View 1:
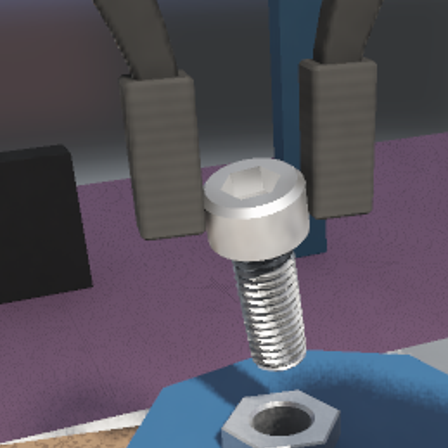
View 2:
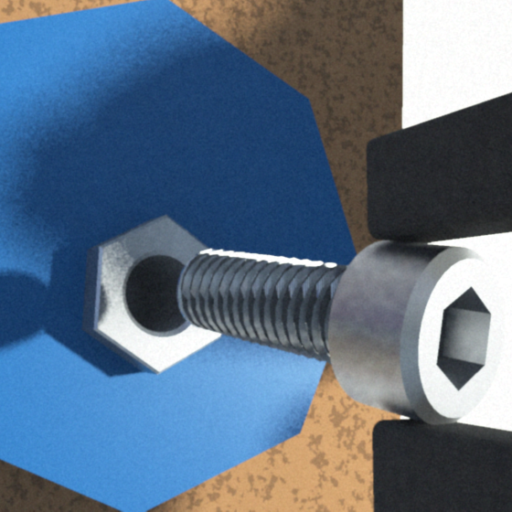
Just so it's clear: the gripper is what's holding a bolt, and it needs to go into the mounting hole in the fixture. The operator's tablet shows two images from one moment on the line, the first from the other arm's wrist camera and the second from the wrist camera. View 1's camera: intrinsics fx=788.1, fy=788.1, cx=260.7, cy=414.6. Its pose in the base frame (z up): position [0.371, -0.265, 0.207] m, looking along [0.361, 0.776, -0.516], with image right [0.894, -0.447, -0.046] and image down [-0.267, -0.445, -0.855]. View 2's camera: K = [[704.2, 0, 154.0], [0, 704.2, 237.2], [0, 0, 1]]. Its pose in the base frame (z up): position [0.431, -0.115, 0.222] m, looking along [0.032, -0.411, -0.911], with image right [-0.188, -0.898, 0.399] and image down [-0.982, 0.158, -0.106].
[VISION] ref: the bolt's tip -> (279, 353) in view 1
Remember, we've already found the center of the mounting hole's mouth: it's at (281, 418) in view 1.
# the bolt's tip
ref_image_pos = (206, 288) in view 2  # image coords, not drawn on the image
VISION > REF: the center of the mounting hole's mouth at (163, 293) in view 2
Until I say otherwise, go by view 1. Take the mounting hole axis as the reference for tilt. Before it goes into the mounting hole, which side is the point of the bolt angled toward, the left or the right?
It's angled toward the right.
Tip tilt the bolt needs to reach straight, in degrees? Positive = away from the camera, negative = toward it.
-15°
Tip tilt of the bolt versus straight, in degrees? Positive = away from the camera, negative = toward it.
+15°
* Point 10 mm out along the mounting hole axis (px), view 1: (279, 369)
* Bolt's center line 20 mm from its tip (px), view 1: (263, 259)
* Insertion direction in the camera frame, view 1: [0.05, 0.86, 0.52]
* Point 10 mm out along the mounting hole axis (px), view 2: (195, 290)
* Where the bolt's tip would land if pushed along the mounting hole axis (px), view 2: (162, 292)
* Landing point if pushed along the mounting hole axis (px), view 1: (281, 417)
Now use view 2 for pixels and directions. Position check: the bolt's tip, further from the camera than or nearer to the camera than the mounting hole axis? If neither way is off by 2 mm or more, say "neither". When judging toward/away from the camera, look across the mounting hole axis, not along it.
neither
